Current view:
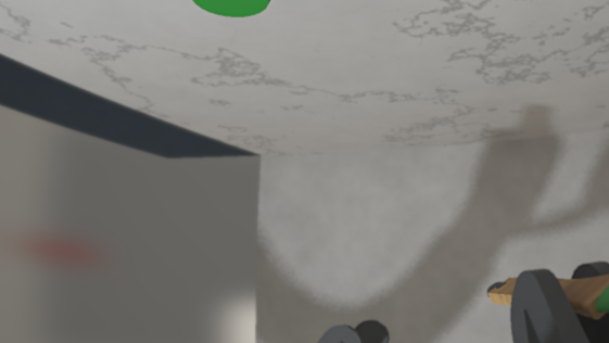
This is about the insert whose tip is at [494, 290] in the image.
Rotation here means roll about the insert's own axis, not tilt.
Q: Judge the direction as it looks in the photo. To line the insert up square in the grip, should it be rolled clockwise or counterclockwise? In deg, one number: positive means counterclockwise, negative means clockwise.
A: -30
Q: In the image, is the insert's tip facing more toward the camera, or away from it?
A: away
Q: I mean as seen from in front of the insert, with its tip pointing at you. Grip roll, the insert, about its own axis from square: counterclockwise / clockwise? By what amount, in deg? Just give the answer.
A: clockwise, 30°
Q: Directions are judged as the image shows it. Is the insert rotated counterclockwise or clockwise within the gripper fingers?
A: counterclockwise
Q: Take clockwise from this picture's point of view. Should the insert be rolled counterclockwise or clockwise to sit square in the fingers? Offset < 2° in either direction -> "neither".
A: clockwise
